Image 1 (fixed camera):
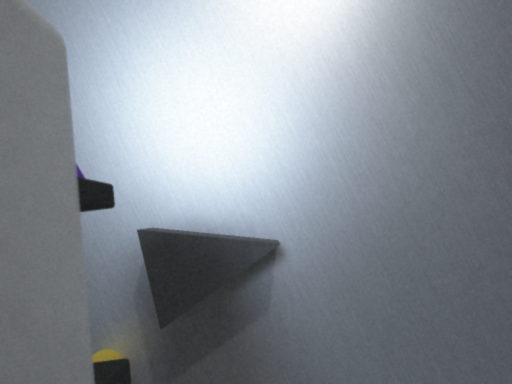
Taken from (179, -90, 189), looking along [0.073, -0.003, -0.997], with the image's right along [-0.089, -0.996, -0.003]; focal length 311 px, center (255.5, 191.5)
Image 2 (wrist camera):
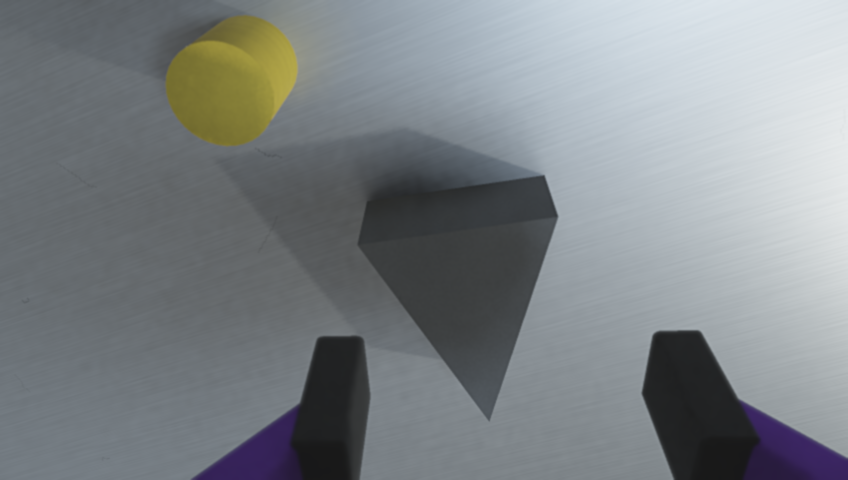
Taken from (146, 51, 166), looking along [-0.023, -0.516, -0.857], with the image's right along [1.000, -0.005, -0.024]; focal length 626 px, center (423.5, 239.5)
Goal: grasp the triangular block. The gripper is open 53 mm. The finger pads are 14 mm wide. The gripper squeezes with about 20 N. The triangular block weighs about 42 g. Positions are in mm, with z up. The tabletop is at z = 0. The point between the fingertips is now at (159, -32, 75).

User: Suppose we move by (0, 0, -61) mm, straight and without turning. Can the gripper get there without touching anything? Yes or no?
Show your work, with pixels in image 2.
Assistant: Path of the gripper's tip: (505, 365) to (486, 213)
Height above the table: 75 mm to 14 mm
After 51 mm, a finger hits the triangular block at (357, 244).
Answer: No

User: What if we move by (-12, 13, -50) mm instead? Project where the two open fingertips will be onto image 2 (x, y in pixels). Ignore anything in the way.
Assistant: (339, 188) and (551, 183)

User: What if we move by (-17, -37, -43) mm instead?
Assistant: (331, 361) and (519, 359)

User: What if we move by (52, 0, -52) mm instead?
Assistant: (584, 234) and (791, 229)

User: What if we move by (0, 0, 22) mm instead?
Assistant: (354, 458) and (683, 456)
